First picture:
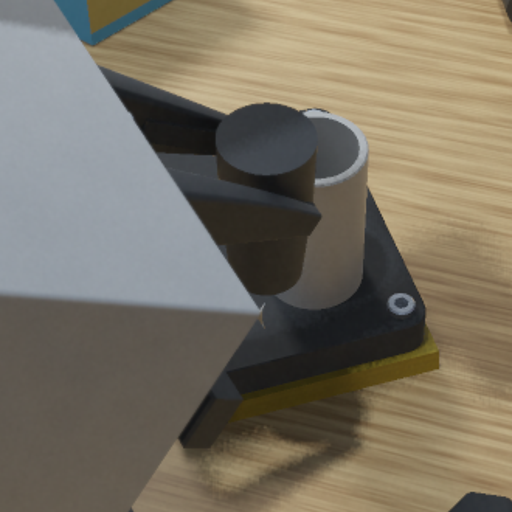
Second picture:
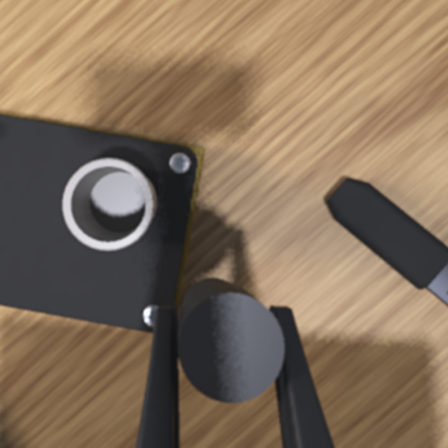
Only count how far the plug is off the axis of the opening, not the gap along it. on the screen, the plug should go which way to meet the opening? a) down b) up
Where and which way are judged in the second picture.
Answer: b
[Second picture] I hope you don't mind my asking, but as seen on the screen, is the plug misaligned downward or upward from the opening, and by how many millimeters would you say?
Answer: Downward, 24 mm
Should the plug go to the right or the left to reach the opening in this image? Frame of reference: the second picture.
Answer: The left
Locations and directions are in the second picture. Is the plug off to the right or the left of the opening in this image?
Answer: The right
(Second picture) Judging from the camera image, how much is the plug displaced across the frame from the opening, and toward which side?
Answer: 25 mm toward the right
